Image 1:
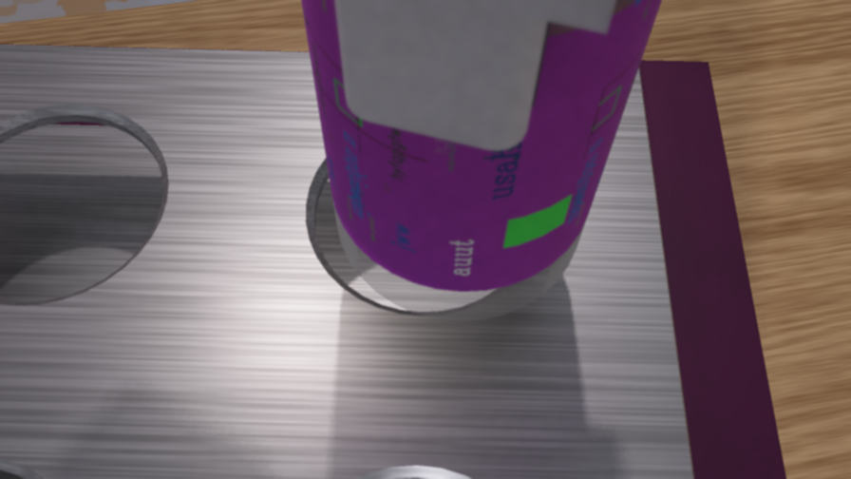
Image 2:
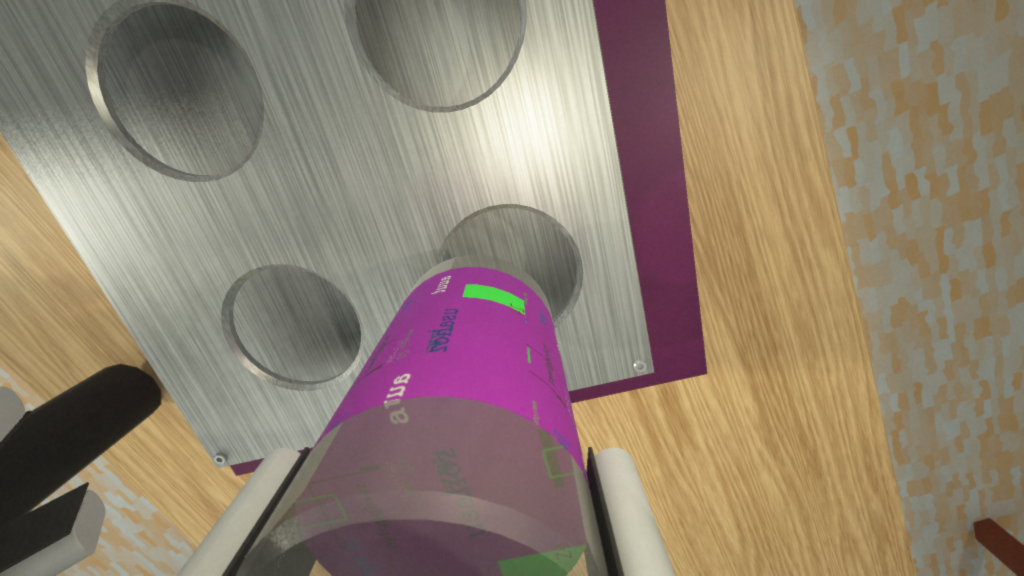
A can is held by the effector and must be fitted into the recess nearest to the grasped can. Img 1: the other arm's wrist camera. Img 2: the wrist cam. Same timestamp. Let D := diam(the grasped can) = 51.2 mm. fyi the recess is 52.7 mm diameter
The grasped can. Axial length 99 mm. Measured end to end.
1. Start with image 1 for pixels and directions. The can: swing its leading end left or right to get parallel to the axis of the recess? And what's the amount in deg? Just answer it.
0 deg

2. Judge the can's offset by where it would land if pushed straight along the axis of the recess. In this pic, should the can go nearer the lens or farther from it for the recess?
Farther

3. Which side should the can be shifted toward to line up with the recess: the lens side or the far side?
the far side

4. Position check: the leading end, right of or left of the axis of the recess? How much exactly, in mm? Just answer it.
Right, 7.6 mm
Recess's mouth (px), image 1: [424, 207]
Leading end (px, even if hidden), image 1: [458, 213]
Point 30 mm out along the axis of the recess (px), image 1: [425, 130]
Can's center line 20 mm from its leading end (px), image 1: [463, 158]
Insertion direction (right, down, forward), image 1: [-0.01, 0.50, 0.87]
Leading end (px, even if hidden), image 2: [478, 323]
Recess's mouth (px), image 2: [509, 278]
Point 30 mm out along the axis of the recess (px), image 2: [508, 309]
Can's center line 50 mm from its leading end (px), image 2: [463, 414]
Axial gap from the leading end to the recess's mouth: 18.7 mm
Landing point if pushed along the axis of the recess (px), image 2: [481, 303]
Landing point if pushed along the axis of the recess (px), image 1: [454, 256]
